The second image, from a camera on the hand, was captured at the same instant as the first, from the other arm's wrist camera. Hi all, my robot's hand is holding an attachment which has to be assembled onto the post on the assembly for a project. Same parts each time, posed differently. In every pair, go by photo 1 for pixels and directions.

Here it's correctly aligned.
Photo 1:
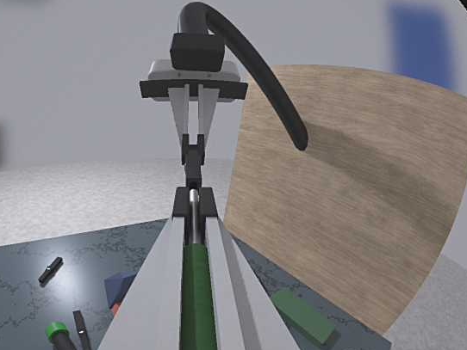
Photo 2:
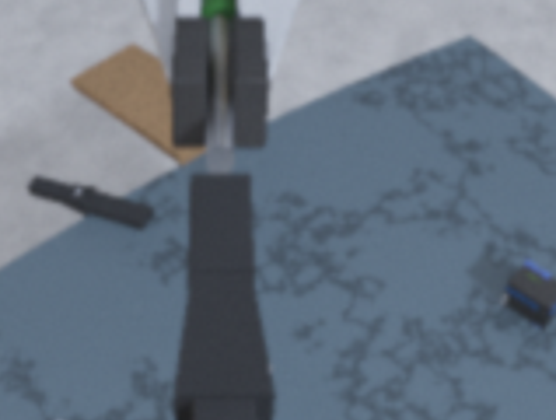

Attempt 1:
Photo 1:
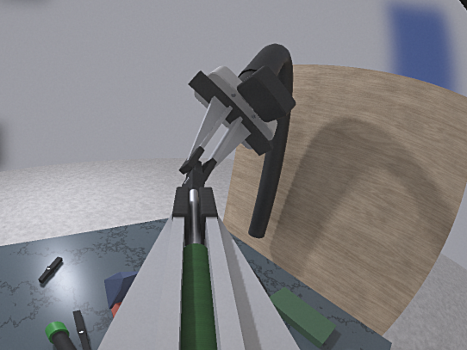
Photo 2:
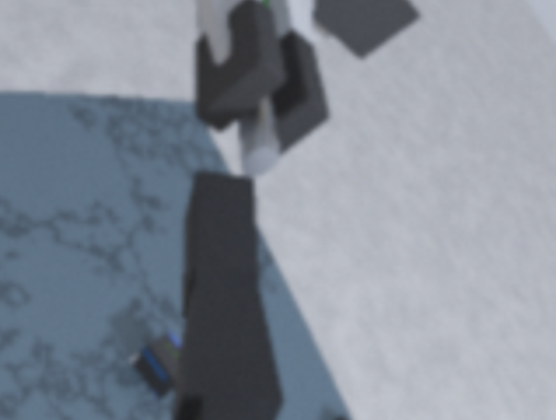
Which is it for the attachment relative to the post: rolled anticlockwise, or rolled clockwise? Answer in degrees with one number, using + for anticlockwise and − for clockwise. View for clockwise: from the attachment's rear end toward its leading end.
31.9
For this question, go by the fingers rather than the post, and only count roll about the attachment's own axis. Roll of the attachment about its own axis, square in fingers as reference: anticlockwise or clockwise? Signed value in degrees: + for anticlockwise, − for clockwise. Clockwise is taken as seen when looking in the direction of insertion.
-10.8
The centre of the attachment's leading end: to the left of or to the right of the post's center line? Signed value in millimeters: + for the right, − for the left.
0
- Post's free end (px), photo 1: (193, 194)
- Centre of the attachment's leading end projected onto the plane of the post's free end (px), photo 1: (193, 209)
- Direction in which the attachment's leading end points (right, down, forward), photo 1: [0.02, 0.46, -0.89]

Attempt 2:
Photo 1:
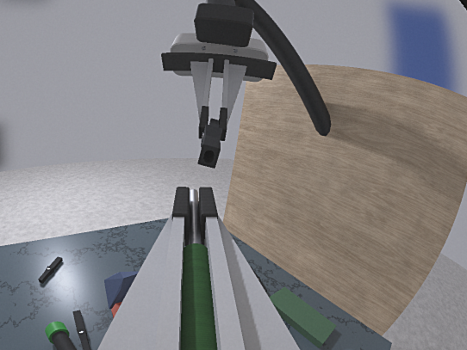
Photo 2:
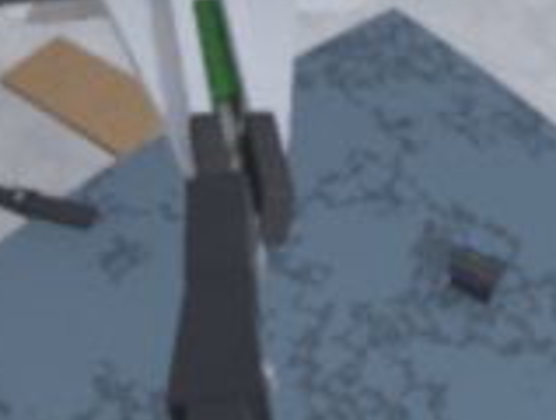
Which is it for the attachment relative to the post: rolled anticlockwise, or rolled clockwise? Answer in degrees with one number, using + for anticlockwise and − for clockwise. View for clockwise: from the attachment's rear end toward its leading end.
12.0
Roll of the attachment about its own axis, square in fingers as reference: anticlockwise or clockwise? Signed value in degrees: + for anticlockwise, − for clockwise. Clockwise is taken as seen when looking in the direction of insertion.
10.0
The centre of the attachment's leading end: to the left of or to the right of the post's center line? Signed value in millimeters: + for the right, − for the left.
10
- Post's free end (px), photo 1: (193, 194)
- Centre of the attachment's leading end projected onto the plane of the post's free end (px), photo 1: (209, 157)
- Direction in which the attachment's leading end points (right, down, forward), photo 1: [-0.08, 0.54, -0.84]

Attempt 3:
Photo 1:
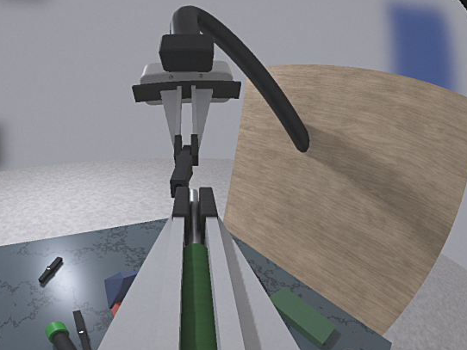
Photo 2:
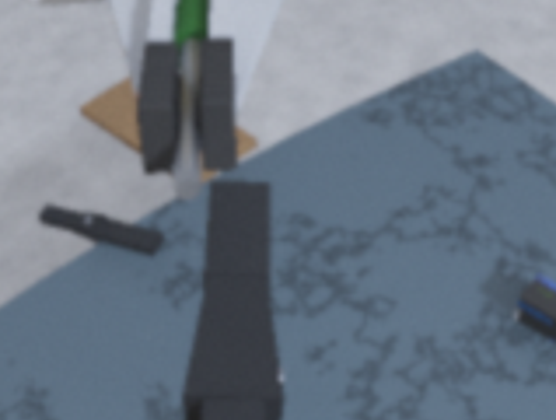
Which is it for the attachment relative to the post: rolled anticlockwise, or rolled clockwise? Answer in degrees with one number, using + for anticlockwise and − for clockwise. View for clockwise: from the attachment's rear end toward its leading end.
-2.6
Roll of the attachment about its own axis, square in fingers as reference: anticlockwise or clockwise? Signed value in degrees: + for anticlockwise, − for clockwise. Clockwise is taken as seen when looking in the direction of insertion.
0.0
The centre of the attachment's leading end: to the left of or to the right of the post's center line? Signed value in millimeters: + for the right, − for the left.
-8
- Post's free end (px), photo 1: (193, 194)
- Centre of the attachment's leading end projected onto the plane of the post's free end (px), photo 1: (177, 194)
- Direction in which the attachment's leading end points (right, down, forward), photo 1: [-0.01, 0.49, -0.87]

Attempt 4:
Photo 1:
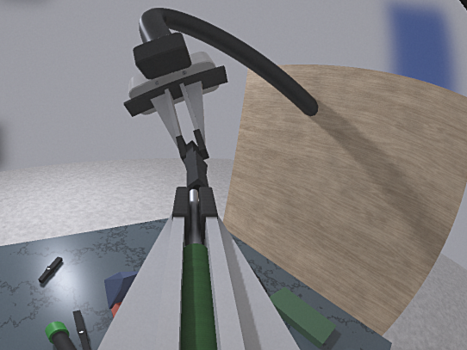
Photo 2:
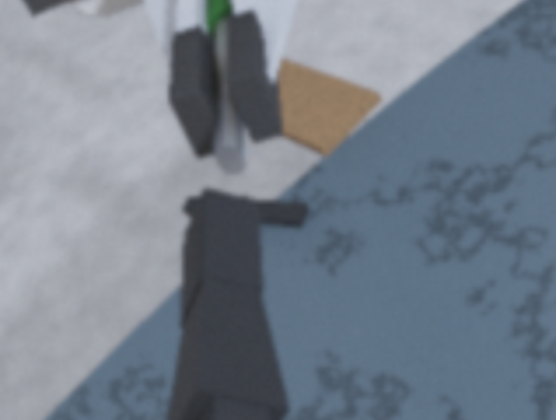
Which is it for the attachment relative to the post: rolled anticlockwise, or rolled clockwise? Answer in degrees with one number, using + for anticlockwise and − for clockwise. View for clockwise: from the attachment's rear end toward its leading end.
-39.7
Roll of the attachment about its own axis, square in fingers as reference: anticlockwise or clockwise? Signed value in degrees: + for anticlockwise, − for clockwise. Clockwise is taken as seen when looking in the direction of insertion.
-19.1
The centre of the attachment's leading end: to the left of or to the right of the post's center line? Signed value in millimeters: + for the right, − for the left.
3
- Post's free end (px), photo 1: (193, 194)
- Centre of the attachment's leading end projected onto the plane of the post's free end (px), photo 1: (198, 198)
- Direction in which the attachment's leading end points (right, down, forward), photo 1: [0.05, 0.54, -0.84]
